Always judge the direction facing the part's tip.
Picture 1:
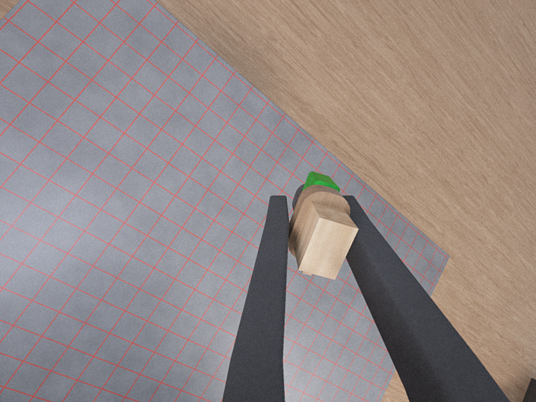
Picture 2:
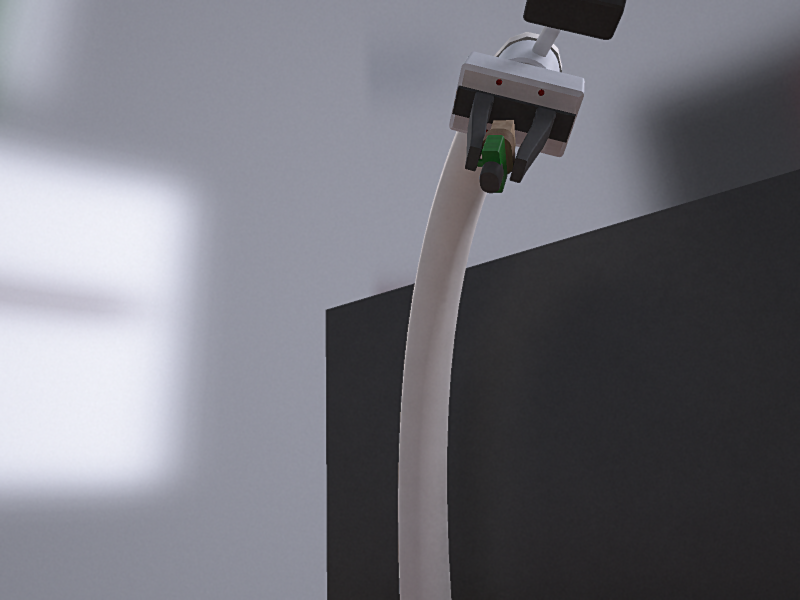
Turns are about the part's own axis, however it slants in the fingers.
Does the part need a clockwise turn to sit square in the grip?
Yes

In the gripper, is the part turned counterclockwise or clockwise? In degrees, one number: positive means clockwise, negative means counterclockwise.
-17
